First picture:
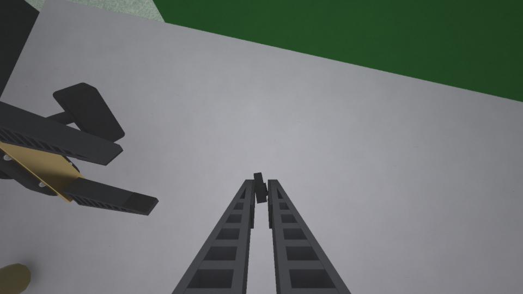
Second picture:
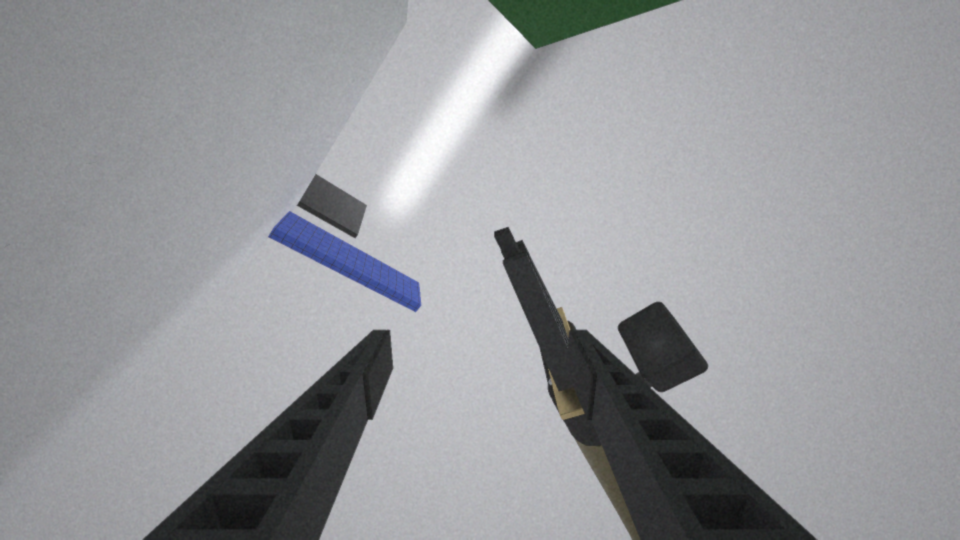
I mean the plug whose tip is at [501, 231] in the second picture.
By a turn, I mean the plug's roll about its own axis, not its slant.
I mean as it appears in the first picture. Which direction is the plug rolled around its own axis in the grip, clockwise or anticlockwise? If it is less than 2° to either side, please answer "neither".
anticlockwise
